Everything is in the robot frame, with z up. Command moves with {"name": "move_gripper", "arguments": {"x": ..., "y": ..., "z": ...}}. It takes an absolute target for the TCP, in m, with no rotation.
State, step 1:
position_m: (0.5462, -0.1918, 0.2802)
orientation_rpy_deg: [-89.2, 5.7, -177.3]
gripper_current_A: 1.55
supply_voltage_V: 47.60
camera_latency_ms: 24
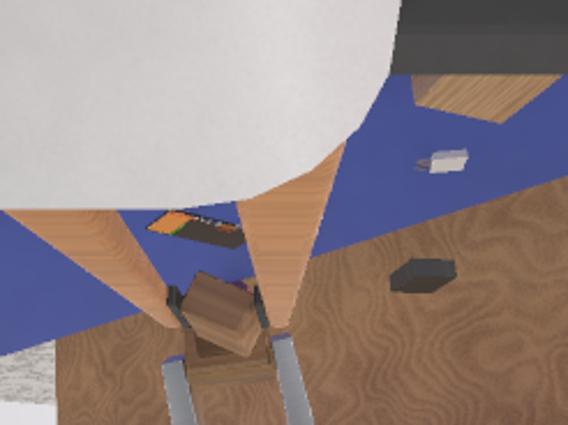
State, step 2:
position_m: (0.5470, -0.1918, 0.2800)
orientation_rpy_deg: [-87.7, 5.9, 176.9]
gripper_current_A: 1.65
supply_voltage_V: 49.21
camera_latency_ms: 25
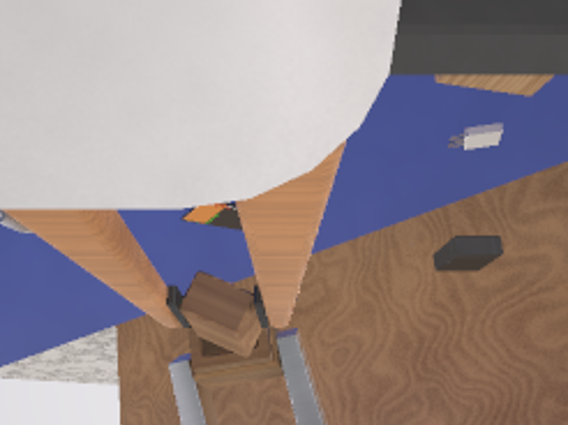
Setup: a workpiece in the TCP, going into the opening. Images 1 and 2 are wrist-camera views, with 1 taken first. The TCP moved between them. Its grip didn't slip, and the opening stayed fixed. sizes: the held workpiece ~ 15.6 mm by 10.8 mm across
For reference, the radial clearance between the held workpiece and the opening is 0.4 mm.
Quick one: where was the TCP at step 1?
(0.5462, -0.1918, 0.2802)

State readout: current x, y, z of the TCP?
(0.5470, -0.1918, 0.2800)

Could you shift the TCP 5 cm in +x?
{"name": "move_gripper", "arguments": {"x": 0.5970, "y": -0.1918, "z": 0.2800}}
